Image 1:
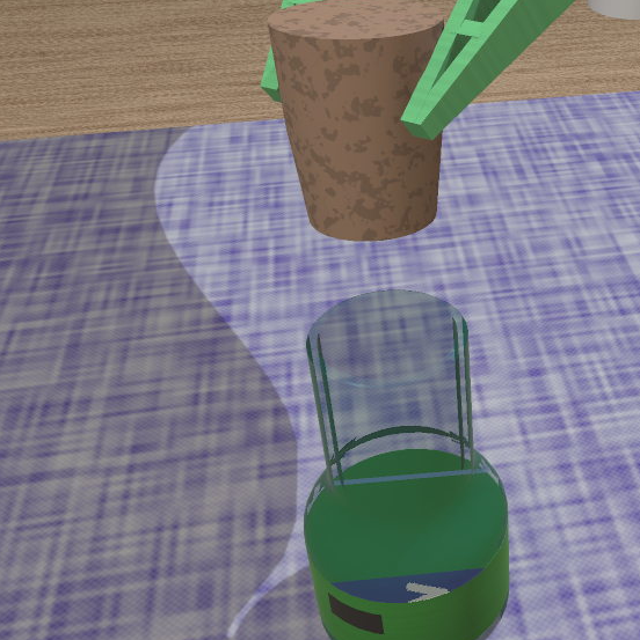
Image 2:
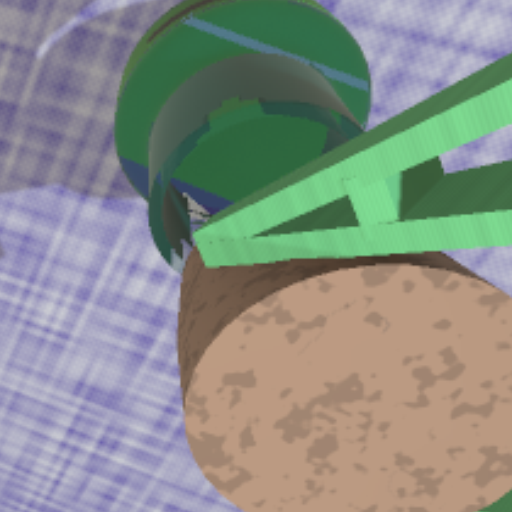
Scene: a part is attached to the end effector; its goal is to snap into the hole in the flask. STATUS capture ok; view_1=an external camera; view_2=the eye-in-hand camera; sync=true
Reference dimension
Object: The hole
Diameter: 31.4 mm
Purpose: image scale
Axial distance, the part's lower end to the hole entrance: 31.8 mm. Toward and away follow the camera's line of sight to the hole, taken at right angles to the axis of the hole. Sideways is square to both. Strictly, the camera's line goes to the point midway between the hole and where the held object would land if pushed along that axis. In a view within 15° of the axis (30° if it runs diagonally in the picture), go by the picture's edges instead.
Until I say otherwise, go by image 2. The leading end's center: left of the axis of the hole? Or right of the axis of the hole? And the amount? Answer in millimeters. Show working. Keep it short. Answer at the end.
Leading end at [279, 281], hole at [259, 205]
Gap along the axis ≈ 31.8 mm
Pushed straight in, it lands at [257, 206]
Its miss has a component of 2.4 px left
Scale that way ≈ 6.66 px/mm
Offset = 2.4 / 6.66 = 0.4 mm
So: left, 0.4 mm
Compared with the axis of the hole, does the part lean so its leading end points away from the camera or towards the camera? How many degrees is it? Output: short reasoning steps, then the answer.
If it were straight, the part would be seen about 26° from end-on
It's seen about 23° from end-on
Its back end leans 26 - 23 = 3° towards the camera, so its leading end points away from the camera
So: away, 3°
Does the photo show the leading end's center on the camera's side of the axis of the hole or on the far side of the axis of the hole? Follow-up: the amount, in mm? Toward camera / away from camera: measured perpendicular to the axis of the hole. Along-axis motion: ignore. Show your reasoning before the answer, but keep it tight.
Image 2: leading end at [279, 281], hole at [259, 205]
Image 1: leading end at [373, 214], hole at [387, 334]
Let g be the gap along the axis, d the offset away from image 2's camera, and s the offset to the right in image 2
s ≈ -0.4 mm
In image 2 it looks 11.6 mm out along the axis: 0.36 g + 0.93 d = 11.6
In image 1 it looks 25.2 mm out along the axis: 0.8 g - 0.45 d + 0.4 s = 25.2
Solving: g = 31.8 mm, d = 0.2 mm
So: far side, 0.2 mm
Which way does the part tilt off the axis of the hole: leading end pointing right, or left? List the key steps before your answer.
Leading end at [279, 281]
30 mm back along its center line: [332, 370]
If it were straight, that would be at [310, 389]
The difference has a component of 26.7 px right
At about 10.4 px/mm, that's 26.7 / 10.4 = 2.6 mm
Its back end leans asin(2.6 / 30) = 5° that way, so its leading end points left
So: left
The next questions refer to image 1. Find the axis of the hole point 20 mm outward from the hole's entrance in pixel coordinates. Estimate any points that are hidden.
[379, 260]
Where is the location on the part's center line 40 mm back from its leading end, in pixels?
[356, 18]
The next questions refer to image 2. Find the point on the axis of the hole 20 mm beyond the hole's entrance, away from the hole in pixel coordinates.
[272, 249]
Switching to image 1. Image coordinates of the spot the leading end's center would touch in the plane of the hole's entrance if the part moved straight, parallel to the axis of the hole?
[386, 335]
